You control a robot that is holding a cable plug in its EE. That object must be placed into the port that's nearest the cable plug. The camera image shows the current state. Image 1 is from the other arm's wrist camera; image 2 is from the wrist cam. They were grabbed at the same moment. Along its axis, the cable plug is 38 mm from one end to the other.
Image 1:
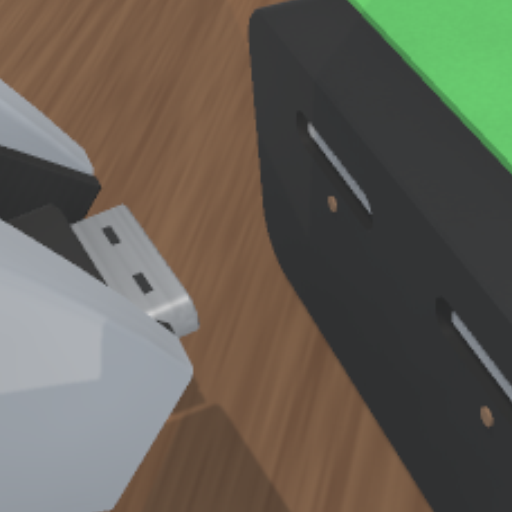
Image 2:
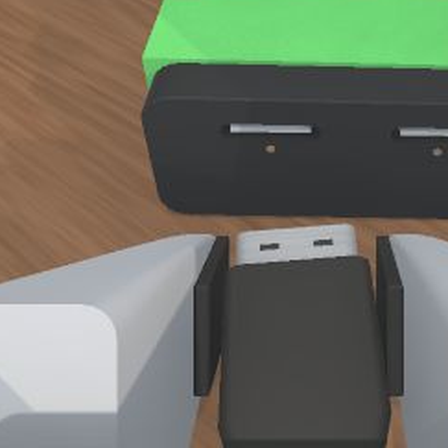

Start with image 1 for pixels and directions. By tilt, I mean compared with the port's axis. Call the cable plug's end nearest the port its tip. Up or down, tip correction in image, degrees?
Down 6°

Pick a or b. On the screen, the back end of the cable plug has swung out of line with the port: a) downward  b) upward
a

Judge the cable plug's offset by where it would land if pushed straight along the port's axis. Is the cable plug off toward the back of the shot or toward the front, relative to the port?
Toward the front

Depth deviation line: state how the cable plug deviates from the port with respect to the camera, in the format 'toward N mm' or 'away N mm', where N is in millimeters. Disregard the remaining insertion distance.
toward 4.5 mm

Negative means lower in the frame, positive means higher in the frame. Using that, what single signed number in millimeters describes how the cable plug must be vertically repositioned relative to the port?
+5.1 mm

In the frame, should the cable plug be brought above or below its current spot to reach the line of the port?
Above
